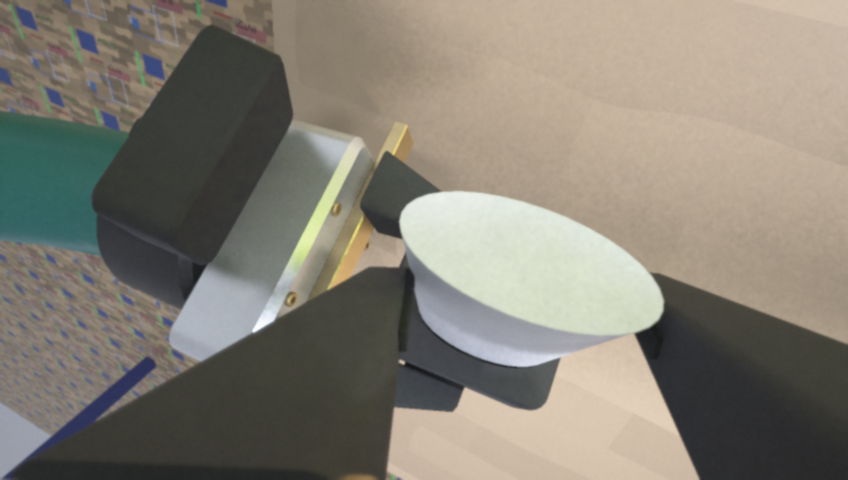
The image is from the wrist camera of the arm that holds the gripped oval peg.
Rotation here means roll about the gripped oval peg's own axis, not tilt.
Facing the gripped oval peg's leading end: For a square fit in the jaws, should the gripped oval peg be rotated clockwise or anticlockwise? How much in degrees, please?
21° clockwise
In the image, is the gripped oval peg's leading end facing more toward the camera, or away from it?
Away
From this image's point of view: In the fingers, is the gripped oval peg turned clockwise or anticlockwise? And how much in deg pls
21° clockwise
